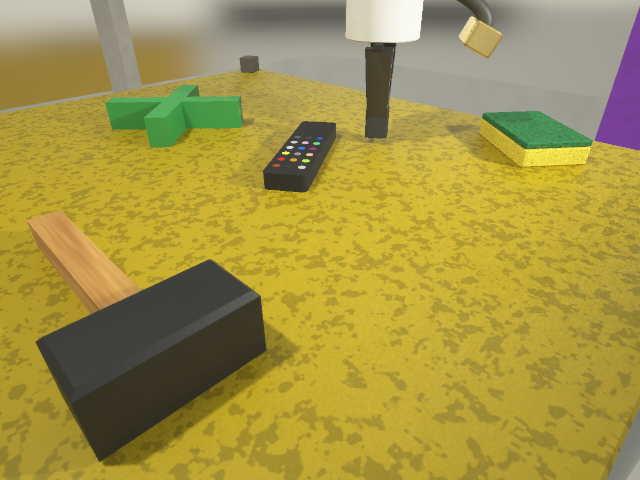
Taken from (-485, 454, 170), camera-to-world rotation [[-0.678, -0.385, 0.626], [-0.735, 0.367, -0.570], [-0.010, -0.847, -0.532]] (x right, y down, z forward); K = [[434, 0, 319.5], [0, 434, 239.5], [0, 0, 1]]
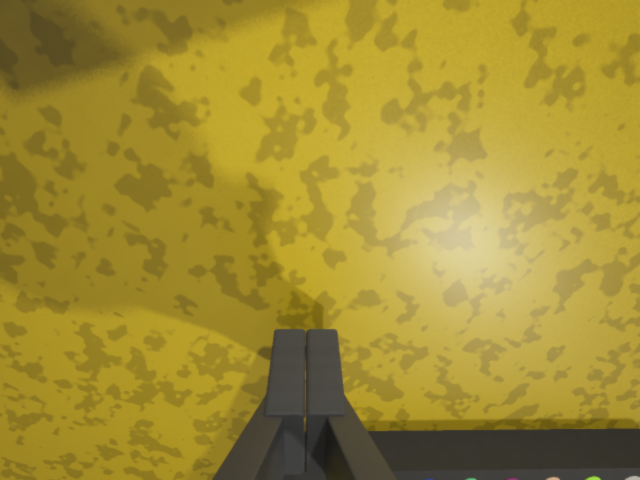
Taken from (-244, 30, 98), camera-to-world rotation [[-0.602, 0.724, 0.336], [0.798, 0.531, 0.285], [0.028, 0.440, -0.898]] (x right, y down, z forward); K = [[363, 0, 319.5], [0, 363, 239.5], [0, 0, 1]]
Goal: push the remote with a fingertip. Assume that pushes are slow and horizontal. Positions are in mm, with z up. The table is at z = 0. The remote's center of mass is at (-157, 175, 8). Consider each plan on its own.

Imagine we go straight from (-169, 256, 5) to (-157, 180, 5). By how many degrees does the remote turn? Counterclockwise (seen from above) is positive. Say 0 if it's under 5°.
16

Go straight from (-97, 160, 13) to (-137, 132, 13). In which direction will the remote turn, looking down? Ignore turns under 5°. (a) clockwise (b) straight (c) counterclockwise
a

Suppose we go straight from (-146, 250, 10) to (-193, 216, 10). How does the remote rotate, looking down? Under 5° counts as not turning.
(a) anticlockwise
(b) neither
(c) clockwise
a

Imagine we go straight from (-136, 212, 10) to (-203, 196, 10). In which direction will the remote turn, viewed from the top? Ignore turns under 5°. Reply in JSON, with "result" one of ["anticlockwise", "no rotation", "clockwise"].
{"result": "anticlockwise"}

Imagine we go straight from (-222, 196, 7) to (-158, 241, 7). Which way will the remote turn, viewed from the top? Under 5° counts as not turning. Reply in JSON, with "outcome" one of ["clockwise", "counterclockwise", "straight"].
{"outcome": "clockwise"}

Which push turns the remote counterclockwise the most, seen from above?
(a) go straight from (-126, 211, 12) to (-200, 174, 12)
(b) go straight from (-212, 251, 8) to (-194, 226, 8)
(a)

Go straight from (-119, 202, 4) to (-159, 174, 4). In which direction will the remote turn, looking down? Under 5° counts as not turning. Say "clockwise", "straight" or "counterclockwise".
straight

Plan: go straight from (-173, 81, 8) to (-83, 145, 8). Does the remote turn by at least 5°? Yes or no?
Yes
